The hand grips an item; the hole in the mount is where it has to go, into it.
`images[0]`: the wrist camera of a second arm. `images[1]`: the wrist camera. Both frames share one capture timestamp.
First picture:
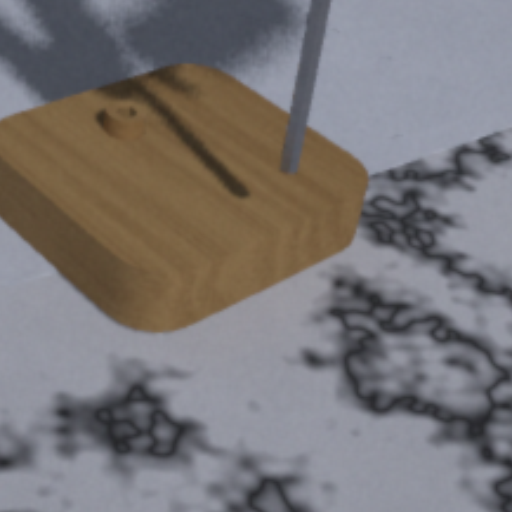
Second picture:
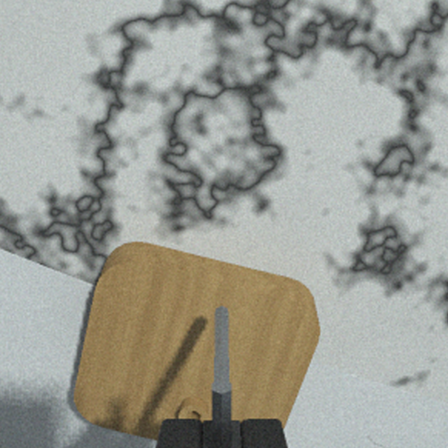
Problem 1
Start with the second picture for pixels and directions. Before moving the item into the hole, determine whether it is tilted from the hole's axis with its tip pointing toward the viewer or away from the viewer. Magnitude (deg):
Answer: 0 deg
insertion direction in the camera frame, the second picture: [0.02, -0.31, 0.95]
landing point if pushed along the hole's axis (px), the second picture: [222, 293]
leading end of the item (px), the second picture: [221, 311]
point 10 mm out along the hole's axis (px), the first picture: [131, 70]
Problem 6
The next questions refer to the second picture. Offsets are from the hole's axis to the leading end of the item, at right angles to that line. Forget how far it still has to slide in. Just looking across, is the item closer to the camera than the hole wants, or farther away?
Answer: closer
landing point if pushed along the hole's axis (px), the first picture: [279, 211]
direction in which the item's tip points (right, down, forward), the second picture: [0.00, -0.32, 0.95]
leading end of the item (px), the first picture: [288, 169]
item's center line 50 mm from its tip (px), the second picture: [221, 432]
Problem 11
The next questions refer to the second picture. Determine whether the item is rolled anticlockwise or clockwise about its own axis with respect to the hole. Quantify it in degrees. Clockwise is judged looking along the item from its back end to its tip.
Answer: Hard to tell from this view: probably between 14 deg clockwise and 21 deg anticlockwise. A closer look or another angle would help.
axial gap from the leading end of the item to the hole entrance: 10.0 mm
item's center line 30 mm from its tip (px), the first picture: [314, 33]
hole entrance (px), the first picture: [126, 110]
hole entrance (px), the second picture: [193, 417]
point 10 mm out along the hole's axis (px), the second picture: [191, 437]
